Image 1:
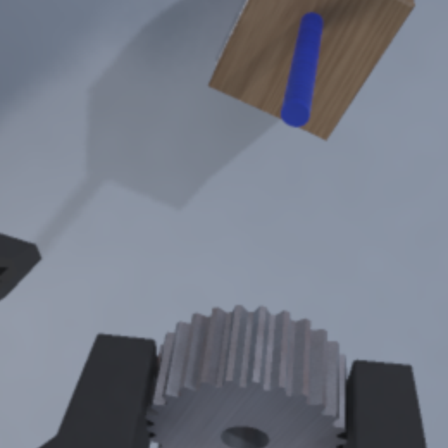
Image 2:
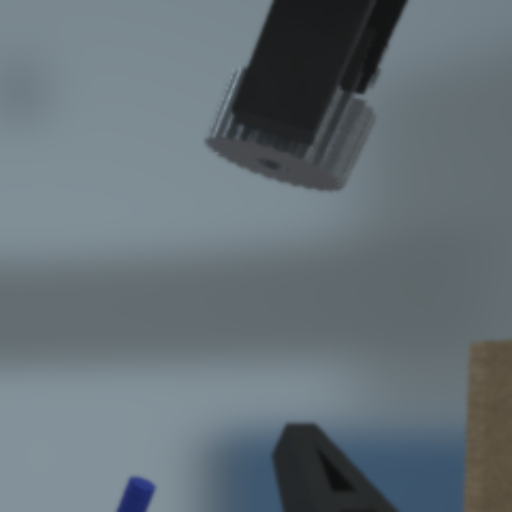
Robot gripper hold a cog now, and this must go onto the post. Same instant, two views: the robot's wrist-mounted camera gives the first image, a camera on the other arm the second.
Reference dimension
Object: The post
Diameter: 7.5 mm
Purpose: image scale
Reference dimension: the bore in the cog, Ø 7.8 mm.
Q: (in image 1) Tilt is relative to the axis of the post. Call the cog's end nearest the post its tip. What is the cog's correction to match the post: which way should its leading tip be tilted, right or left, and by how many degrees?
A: Right, 4 degrees

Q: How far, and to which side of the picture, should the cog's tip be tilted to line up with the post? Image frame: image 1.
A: 4° to the right

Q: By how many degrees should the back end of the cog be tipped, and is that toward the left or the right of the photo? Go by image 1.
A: 4°, toward the left.

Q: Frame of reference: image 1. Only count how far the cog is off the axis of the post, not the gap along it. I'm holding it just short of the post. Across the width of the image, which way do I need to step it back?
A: To the left.

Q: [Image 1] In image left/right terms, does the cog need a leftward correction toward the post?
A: Yes

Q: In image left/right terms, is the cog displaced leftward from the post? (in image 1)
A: No
